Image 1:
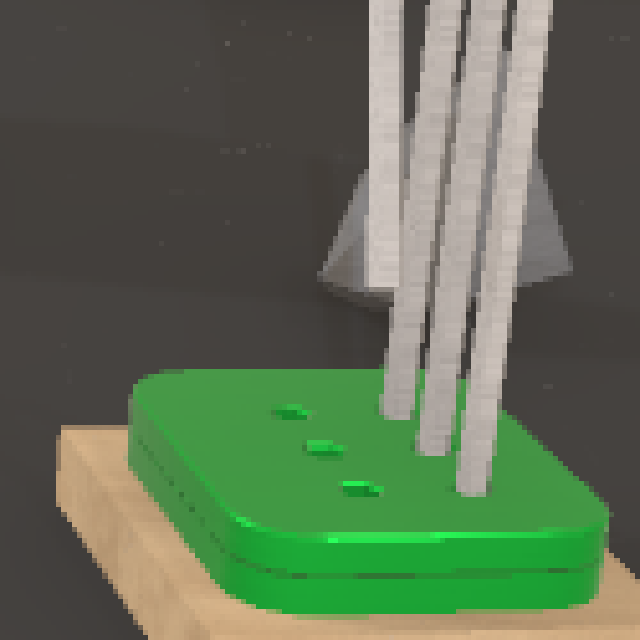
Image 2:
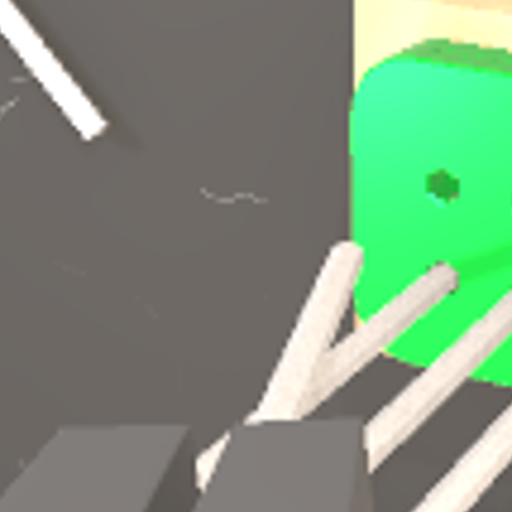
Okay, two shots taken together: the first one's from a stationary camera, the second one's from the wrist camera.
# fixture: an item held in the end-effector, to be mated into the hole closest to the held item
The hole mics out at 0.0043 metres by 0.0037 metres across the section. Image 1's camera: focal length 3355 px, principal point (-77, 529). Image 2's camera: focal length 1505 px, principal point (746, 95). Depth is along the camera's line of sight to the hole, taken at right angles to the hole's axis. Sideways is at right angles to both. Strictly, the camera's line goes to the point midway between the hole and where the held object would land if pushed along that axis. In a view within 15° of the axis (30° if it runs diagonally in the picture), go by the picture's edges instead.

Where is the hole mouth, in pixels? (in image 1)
(360, 489)
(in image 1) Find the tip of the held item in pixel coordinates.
(383, 288)
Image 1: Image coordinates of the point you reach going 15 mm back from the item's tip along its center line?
(385, 134)
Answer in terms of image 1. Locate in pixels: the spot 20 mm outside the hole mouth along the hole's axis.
(382, 298)
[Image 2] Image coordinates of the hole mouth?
(442, 187)
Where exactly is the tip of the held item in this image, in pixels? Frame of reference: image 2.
(348, 255)
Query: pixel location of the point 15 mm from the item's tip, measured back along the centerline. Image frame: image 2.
(318, 324)
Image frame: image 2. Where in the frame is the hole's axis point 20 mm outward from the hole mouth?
(353, 251)
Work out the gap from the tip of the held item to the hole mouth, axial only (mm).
21.0
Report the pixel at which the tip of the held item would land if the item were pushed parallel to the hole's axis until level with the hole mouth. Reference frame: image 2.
(442, 187)
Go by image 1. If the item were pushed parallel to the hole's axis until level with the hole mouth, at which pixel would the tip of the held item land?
(360, 489)
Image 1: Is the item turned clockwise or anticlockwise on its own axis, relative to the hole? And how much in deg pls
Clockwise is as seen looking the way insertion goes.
Can't tell exactly from this view: somewhere between 12 degrees clockwise and 26 degrees anticlockwise. A closer look or another angle would help.
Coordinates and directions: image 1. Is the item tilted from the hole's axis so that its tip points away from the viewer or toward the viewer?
Toward
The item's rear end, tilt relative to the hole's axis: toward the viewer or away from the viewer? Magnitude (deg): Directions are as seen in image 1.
19 degrees away
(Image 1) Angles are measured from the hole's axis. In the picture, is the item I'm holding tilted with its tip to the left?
No
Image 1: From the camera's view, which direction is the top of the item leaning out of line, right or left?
Left
